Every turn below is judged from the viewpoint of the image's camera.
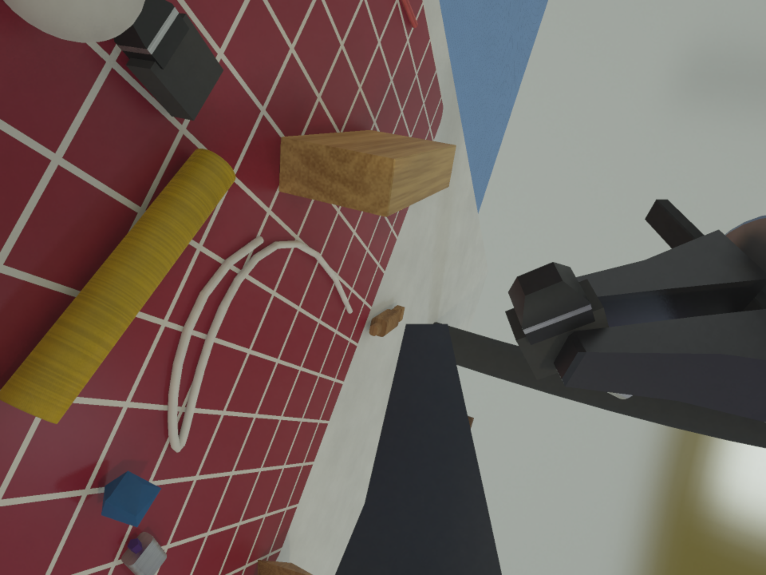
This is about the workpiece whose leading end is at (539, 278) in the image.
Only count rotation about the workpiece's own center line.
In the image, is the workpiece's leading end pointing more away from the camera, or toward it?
toward

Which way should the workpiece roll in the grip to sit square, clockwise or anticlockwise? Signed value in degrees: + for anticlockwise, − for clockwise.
3.3
